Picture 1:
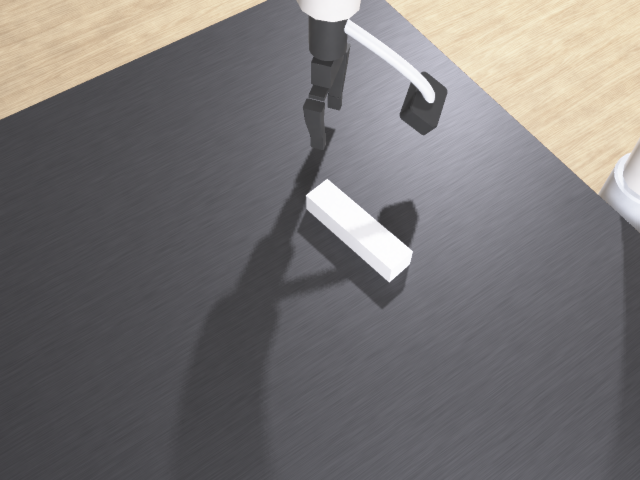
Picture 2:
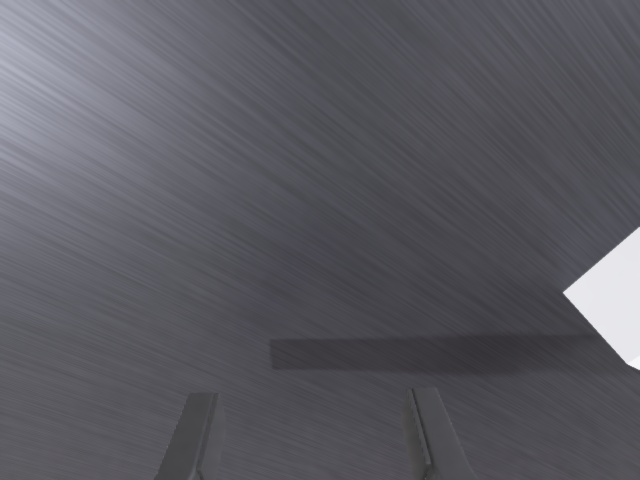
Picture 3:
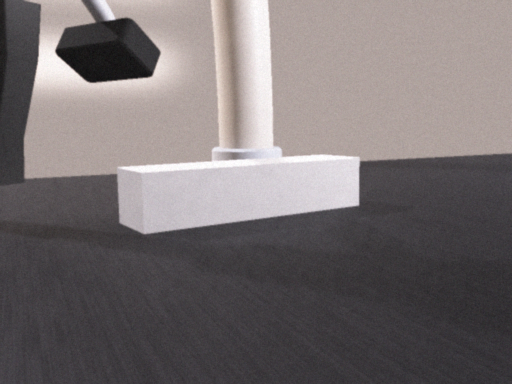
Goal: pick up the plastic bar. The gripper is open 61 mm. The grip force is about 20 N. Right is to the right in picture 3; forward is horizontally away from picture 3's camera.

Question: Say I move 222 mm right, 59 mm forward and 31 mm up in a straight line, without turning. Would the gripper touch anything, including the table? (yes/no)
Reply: no
